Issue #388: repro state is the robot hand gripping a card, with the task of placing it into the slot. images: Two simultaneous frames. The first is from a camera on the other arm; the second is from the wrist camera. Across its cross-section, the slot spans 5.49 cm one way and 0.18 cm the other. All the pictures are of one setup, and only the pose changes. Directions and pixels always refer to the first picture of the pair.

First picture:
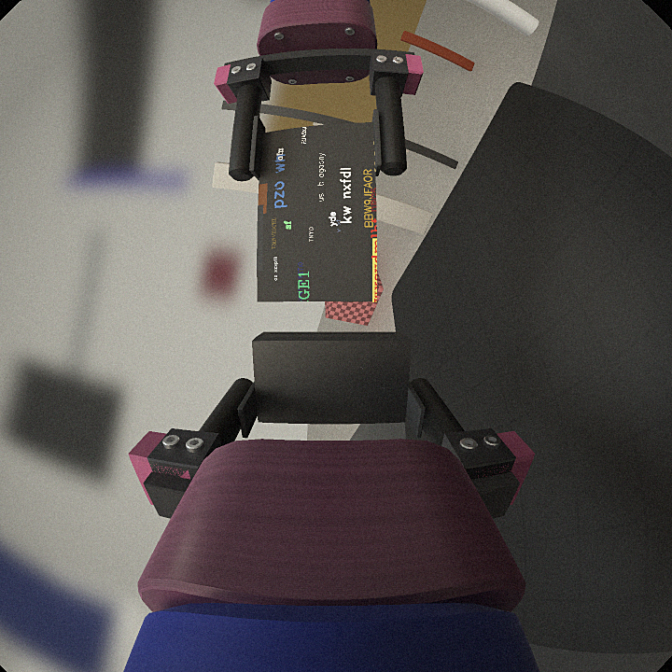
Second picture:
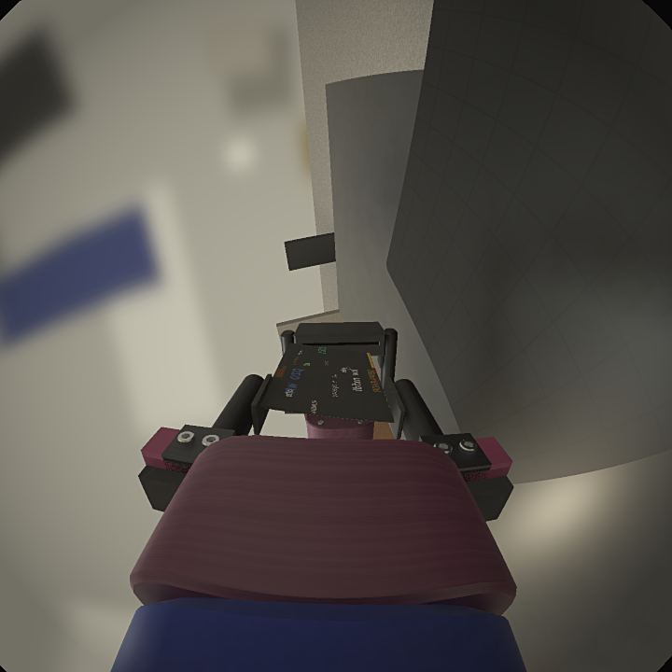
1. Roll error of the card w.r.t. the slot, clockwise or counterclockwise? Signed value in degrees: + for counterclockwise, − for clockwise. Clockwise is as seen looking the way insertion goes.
-9

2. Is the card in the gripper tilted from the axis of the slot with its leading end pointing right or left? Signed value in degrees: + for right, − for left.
0

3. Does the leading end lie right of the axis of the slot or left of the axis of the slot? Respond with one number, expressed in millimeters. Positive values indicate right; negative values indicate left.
-7.9

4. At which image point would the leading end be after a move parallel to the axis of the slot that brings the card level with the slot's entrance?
[314, 333]

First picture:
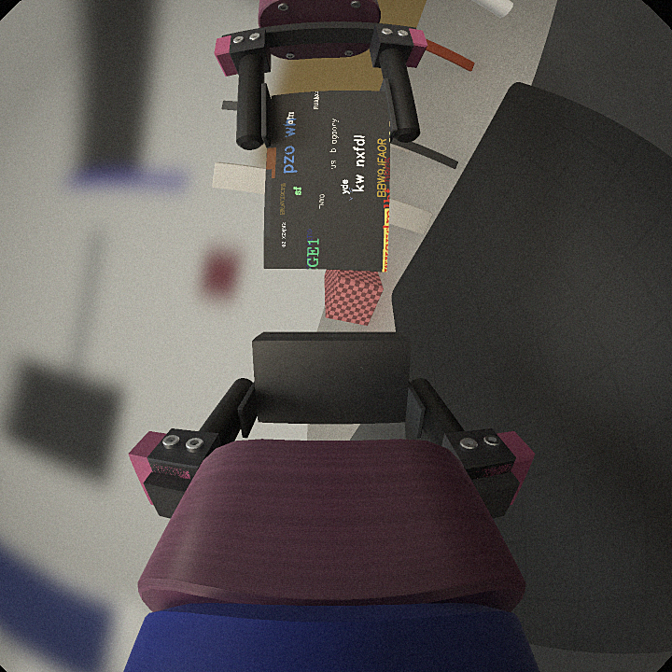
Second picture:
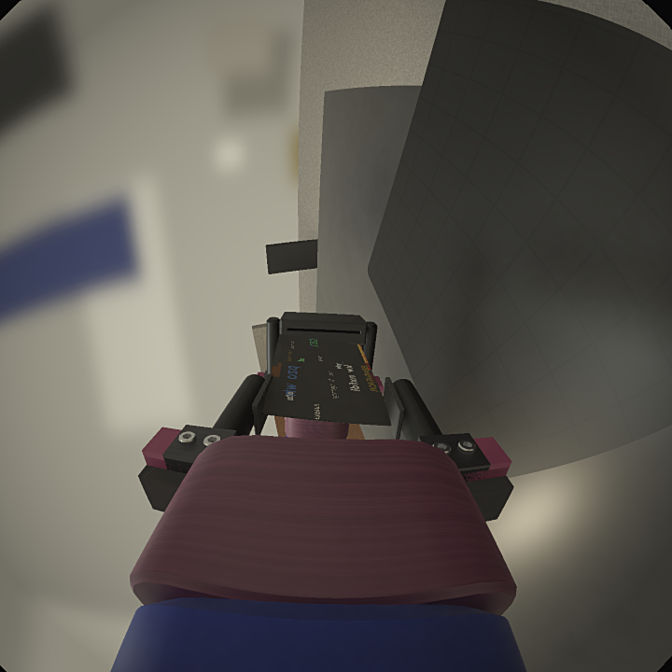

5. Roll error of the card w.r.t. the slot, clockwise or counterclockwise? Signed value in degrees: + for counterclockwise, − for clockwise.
-6

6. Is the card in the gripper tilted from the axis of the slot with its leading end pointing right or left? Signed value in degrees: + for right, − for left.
-1

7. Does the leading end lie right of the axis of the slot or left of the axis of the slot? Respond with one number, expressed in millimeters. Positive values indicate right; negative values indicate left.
-3.9

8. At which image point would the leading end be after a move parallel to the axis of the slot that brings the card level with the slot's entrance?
[323, 333]

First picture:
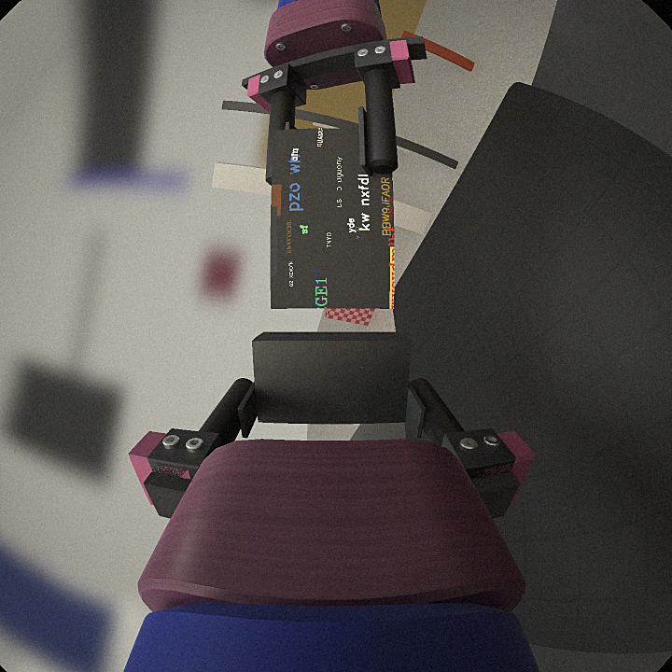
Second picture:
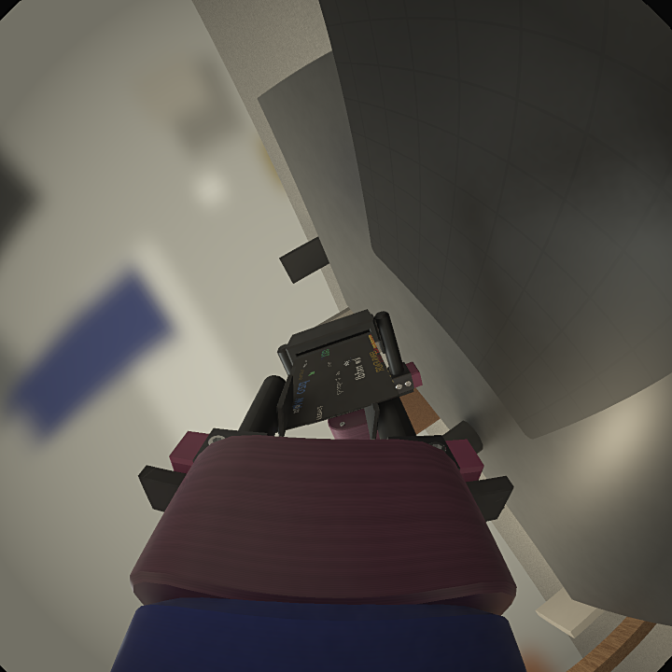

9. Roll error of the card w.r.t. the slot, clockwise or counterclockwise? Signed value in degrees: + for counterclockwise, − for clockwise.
0

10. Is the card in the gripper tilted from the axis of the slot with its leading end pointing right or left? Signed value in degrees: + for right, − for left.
0

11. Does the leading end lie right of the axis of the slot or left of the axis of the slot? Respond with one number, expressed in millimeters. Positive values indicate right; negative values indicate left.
-0.2

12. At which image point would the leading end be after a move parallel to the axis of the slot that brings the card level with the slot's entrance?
[332, 333]

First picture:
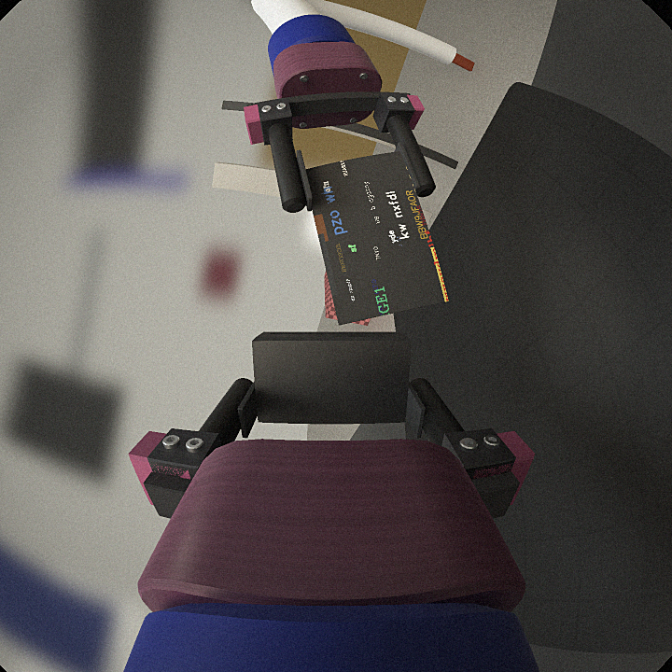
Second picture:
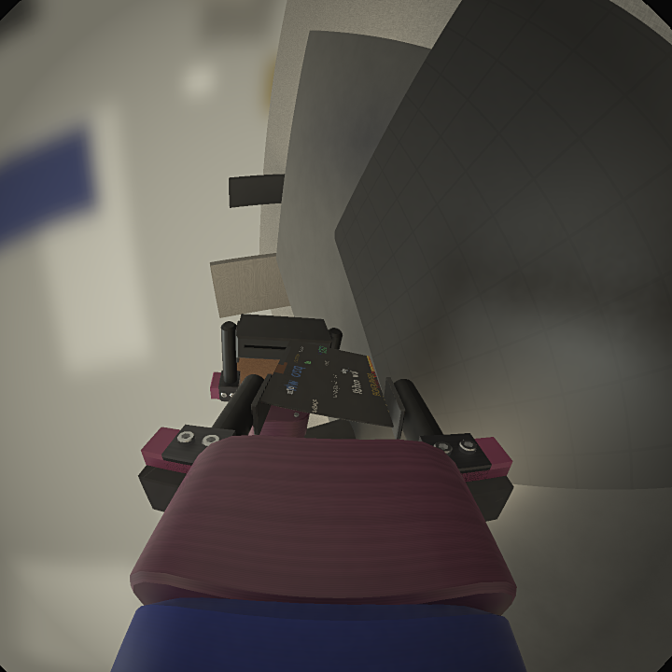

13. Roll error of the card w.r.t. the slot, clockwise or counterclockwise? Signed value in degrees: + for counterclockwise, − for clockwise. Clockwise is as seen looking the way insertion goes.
-4

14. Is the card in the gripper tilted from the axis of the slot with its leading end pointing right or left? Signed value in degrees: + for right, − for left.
+14

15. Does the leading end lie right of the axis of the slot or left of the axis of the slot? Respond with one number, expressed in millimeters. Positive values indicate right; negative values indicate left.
+28.1

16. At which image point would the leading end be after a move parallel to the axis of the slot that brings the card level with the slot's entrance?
[394, 331]

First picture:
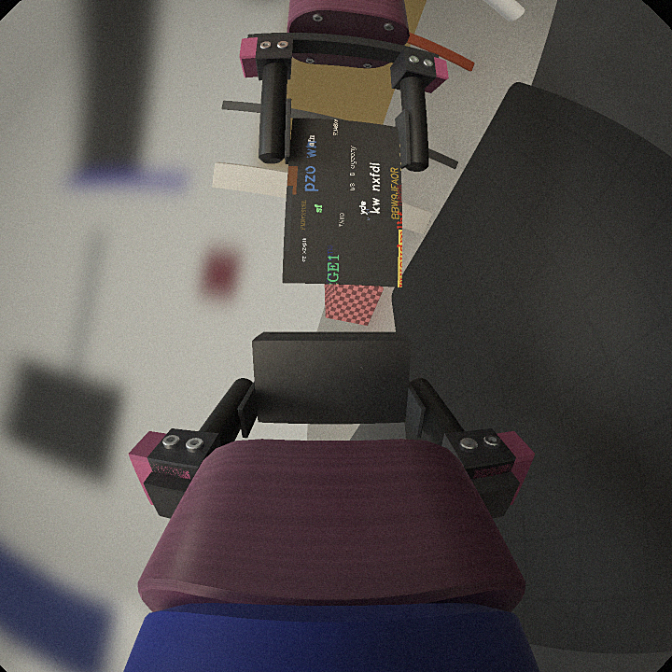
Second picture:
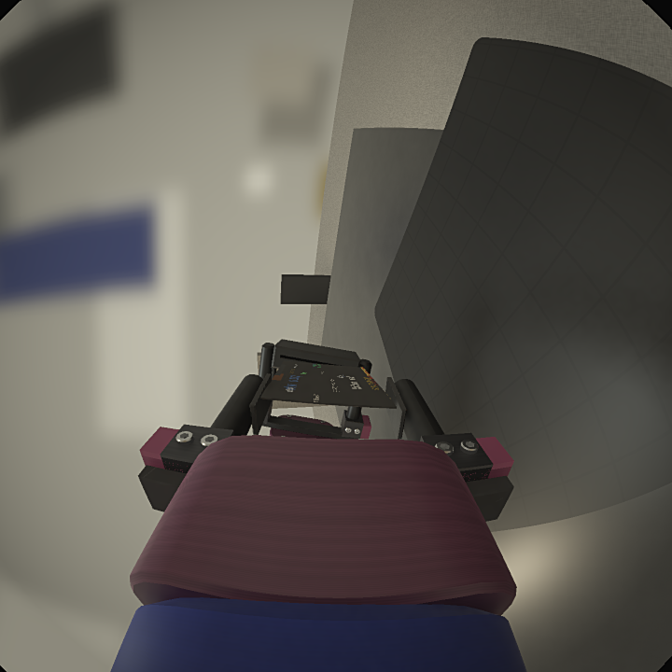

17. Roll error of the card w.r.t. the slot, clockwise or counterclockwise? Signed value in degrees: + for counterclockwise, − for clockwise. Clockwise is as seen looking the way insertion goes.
+5

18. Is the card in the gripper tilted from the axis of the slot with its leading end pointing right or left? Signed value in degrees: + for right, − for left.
-2

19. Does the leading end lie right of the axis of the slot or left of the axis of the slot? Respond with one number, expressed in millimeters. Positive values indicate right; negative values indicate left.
+4.6

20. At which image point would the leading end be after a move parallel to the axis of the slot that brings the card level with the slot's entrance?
[343, 332]
